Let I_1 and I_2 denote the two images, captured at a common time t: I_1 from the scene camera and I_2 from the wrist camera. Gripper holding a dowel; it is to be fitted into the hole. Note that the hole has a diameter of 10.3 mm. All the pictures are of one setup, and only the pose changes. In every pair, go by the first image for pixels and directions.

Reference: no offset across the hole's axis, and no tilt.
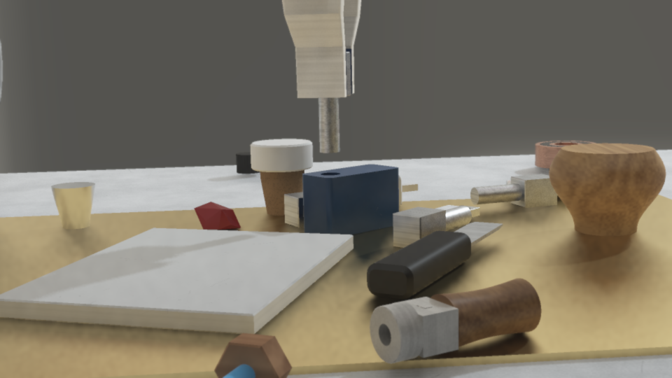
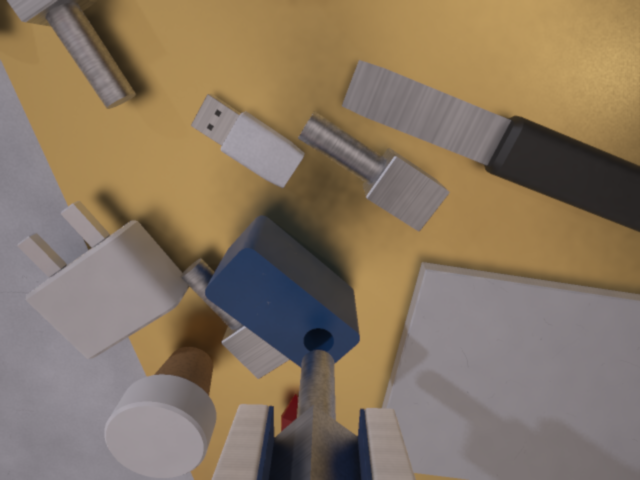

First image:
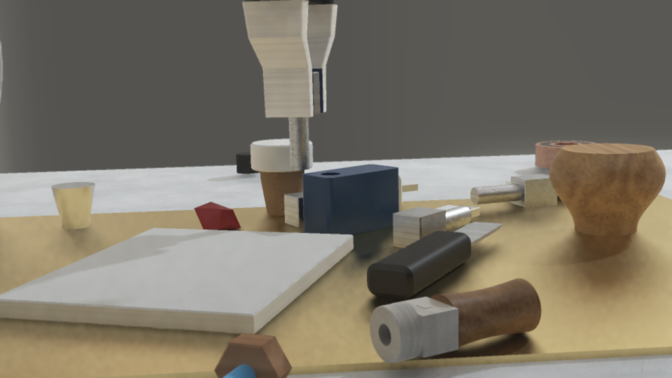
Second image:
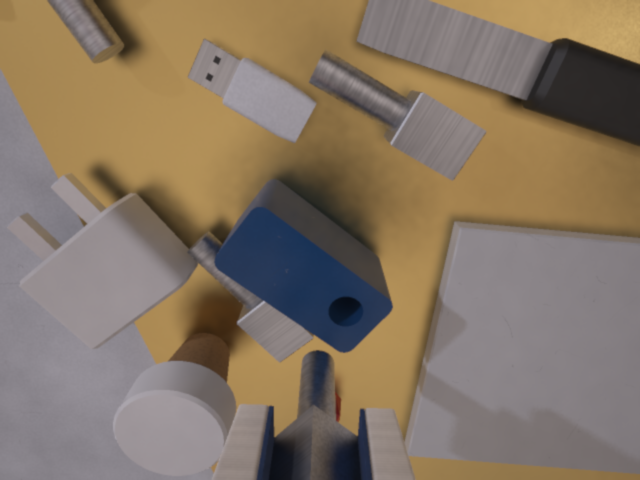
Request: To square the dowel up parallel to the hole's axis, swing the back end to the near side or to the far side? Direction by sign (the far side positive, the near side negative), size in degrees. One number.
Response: 0.0

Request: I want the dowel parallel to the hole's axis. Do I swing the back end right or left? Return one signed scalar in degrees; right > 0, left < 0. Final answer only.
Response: 0.0

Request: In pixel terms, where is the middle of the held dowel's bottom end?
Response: (300,168)

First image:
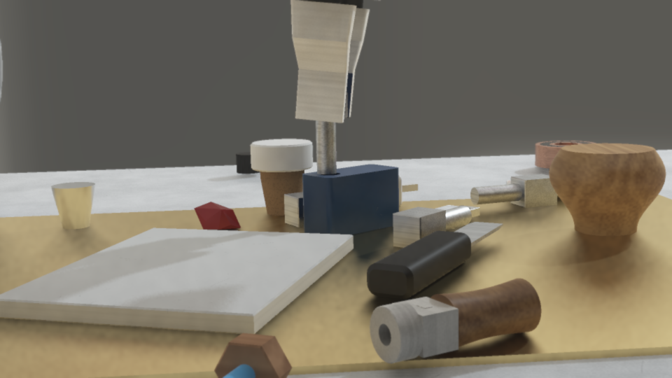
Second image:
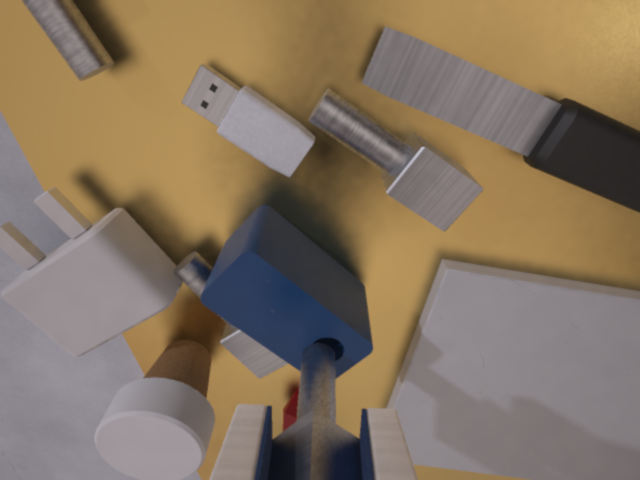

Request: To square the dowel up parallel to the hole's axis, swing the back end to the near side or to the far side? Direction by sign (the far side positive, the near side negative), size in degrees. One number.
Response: 0.0

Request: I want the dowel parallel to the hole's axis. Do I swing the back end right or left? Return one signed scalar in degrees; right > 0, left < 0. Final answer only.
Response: 0.0

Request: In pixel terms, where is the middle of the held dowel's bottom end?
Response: (326,172)

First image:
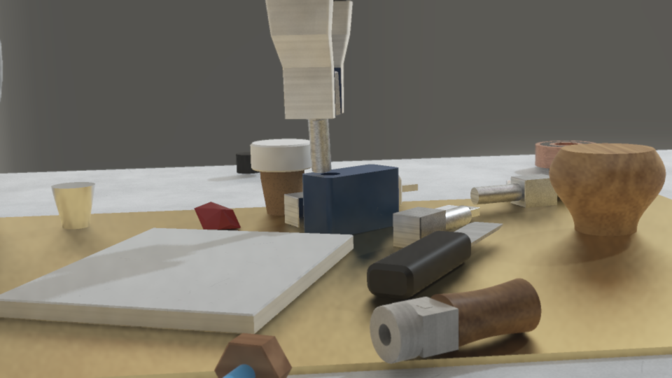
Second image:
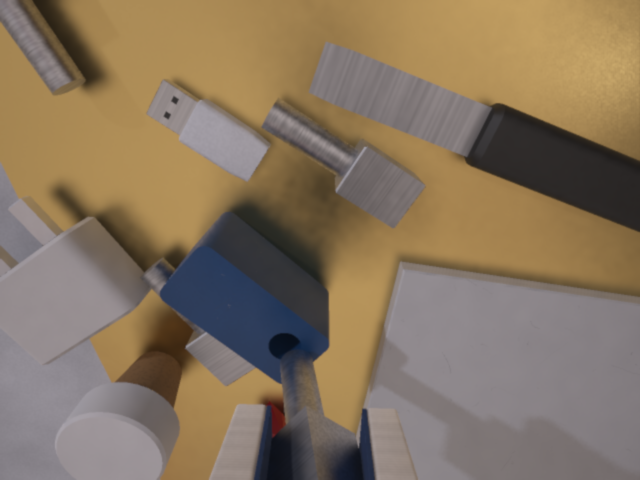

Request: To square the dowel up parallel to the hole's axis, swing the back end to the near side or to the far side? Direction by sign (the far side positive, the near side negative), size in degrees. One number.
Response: 9.5

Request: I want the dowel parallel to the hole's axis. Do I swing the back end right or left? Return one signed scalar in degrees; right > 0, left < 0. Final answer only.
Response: 2.3

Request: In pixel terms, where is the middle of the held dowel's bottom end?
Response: (321,169)

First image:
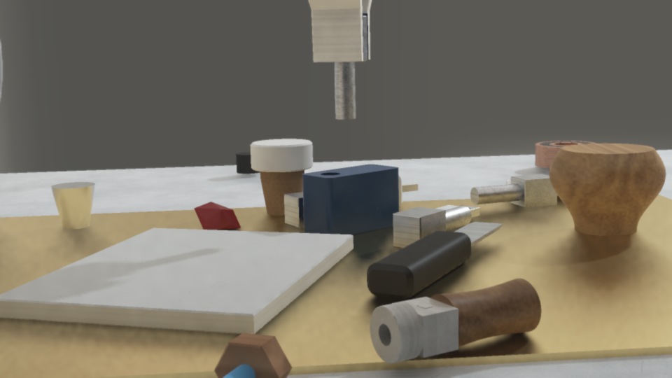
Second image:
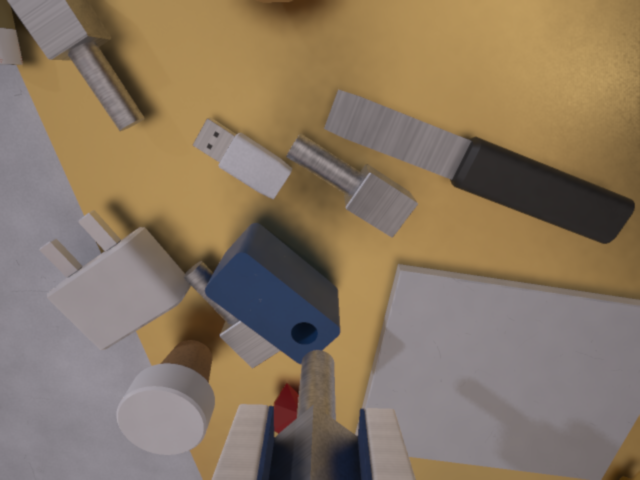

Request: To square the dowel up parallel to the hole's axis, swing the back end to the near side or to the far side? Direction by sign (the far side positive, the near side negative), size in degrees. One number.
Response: 0.0

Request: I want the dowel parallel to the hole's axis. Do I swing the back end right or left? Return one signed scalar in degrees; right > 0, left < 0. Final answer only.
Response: 0.0

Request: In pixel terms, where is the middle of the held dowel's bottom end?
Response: (345,118)

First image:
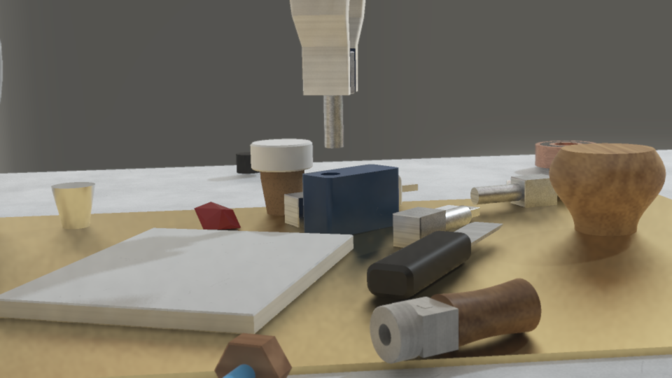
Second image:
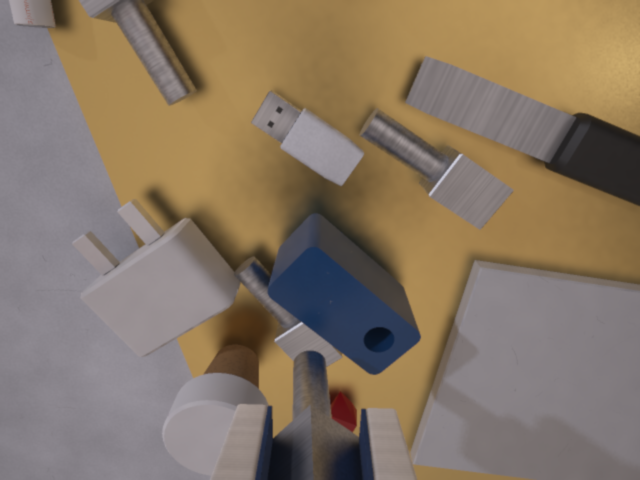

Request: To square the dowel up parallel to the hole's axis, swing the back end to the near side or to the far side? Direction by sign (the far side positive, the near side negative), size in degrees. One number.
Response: 3.9

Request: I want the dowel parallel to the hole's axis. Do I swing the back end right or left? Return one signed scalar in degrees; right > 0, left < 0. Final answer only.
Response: -0.3

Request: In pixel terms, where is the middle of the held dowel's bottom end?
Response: (334,146)
